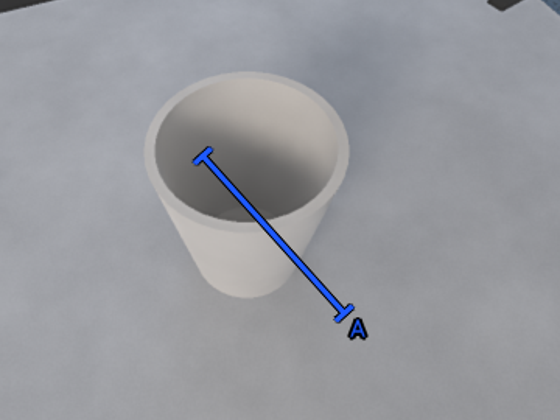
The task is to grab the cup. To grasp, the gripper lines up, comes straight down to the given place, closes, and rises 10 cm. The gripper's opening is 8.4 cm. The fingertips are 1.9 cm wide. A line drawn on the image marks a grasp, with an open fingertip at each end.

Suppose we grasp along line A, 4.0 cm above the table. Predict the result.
A finger hits the cup on the way in.
